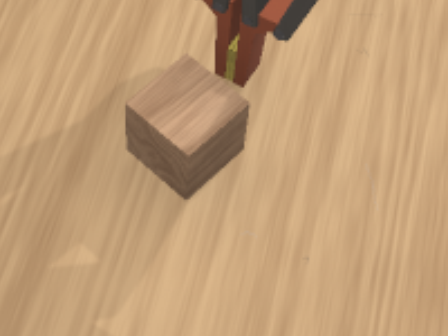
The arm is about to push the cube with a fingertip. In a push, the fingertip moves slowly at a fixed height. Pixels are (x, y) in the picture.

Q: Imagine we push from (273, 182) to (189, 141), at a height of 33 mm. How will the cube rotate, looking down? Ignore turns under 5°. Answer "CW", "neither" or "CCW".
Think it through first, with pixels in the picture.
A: In the picture, it goes mostly left.
The center of mass is at (186, 126). Projected to the push's height, it's at (187, 108).
The push's line passes below the center of mass.
Pushing left, below the center of mass, turns it clockwise.
Answer: CW
